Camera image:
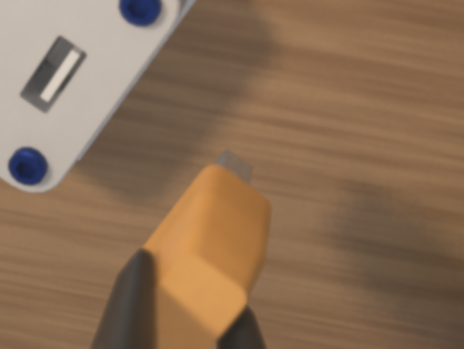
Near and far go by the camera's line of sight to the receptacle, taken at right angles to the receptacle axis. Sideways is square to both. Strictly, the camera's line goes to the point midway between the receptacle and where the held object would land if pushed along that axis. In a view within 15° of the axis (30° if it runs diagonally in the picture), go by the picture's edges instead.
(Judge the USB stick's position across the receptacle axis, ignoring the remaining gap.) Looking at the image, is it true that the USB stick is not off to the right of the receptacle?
No
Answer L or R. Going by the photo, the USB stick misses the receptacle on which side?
R
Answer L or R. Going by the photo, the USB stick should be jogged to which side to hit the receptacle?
L
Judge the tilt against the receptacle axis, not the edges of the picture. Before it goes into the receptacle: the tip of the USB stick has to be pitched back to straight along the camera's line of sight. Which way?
Toward the lens
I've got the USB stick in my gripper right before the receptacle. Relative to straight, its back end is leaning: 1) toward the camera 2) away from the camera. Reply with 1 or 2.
1
